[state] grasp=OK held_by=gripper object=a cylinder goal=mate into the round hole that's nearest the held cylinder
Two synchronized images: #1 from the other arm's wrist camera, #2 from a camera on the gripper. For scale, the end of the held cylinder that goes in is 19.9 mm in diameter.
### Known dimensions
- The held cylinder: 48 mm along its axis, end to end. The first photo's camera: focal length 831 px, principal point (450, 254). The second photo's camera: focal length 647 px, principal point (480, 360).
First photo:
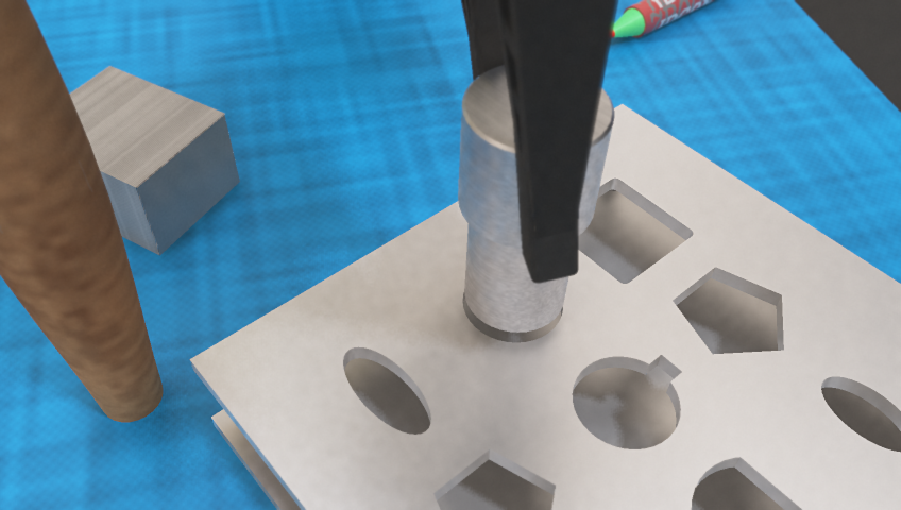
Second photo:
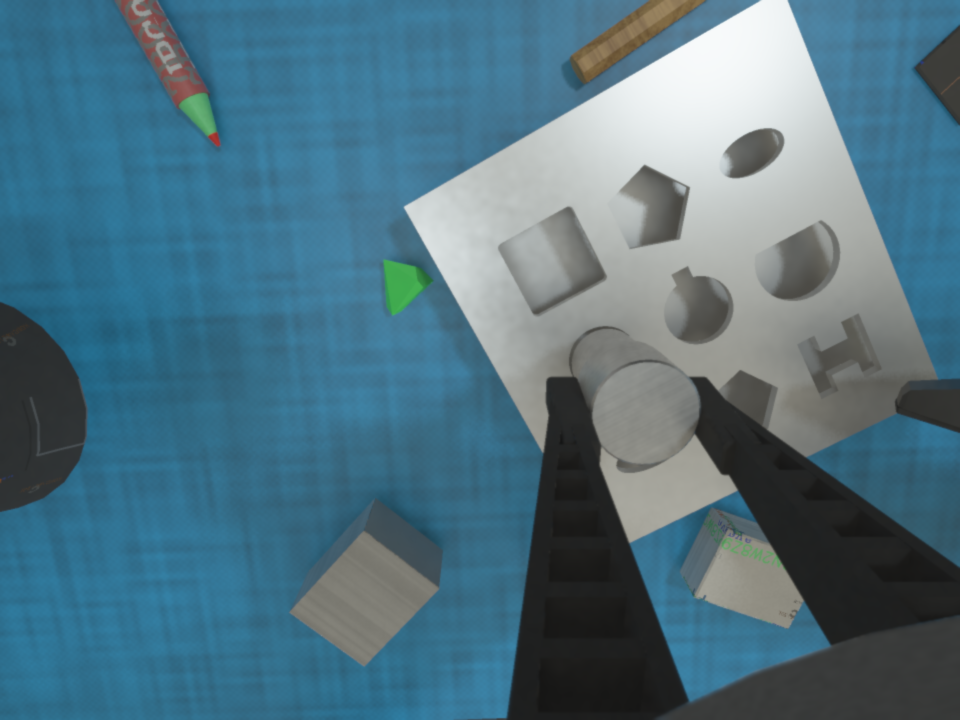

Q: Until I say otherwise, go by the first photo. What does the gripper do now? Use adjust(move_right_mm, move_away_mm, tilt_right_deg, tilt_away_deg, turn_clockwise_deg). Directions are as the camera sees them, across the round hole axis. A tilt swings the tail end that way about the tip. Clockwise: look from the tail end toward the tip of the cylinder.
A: adjust(-0.1, 0.2, 0, 0, 0)
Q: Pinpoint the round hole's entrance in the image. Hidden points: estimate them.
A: (513, 301)
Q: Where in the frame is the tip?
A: (513, 296)
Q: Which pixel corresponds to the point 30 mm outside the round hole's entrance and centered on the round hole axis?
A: (526, 194)
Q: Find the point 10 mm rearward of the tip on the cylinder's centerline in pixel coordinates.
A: (518, 263)
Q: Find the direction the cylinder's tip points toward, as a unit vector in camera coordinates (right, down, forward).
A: [-0.02, 0.67, 0.74]
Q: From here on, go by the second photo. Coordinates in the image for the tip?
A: (605, 361)
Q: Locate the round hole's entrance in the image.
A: (603, 360)
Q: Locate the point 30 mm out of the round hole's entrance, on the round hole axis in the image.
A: (626, 389)
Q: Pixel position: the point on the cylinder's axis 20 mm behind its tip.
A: (619, 380)
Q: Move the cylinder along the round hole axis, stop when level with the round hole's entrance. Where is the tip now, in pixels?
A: (604, 360)
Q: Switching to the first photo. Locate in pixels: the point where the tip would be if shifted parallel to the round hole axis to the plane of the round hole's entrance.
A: (513, 302)
